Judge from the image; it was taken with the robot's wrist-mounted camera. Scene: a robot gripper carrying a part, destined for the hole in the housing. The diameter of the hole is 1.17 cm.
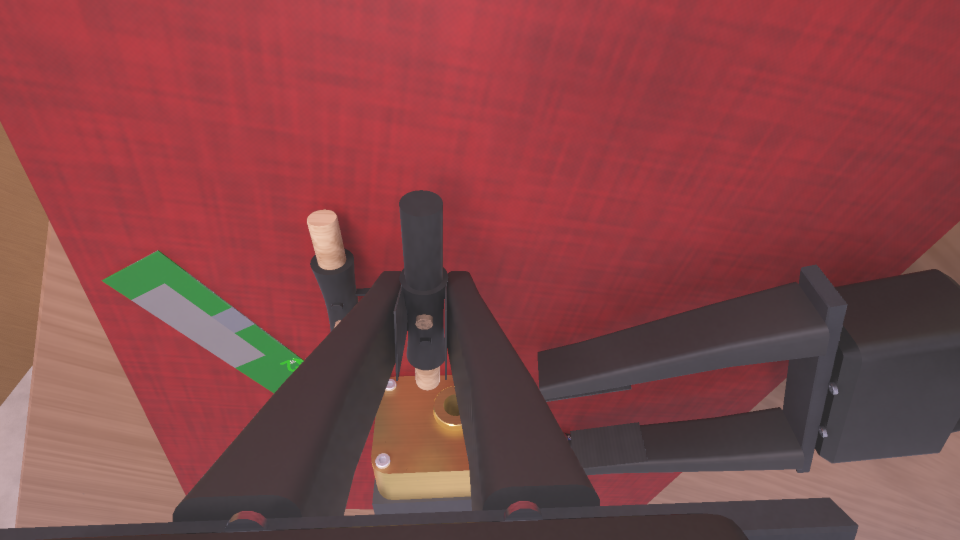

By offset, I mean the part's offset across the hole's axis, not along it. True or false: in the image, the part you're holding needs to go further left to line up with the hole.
False

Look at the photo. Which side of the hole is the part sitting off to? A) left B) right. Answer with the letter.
A

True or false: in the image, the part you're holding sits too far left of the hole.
True

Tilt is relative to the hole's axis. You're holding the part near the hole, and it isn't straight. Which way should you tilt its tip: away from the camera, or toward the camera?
toward

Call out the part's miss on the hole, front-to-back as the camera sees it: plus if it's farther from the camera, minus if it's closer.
-5.5 mm
